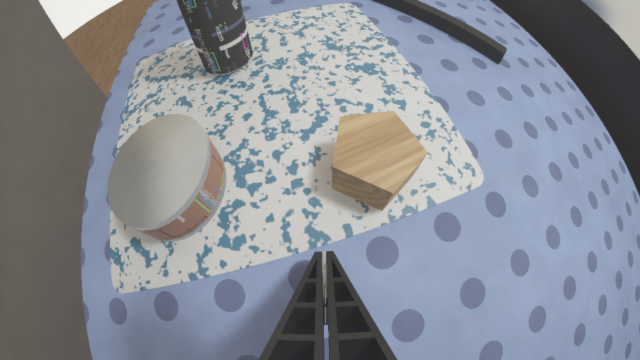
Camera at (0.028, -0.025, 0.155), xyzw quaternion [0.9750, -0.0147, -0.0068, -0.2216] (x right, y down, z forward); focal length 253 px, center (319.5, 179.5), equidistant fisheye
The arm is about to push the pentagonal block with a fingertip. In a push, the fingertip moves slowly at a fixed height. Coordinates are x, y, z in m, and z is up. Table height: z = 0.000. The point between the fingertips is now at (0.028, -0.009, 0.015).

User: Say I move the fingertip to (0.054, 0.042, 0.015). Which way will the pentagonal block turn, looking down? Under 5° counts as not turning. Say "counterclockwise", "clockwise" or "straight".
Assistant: straight
